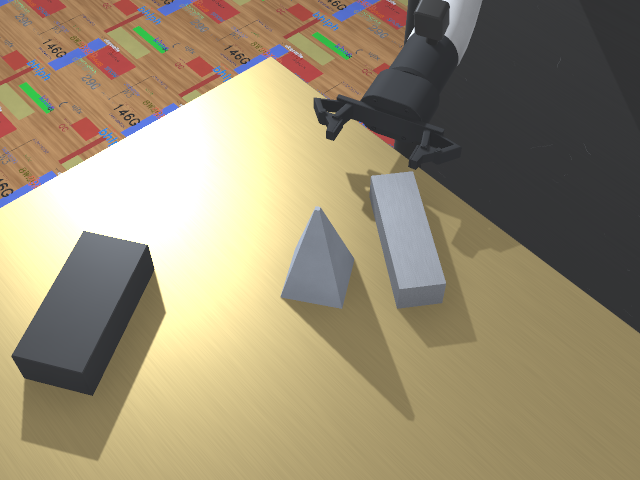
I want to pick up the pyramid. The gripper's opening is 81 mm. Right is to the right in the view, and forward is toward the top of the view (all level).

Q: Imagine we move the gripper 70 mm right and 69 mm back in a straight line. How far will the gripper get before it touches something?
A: All the way
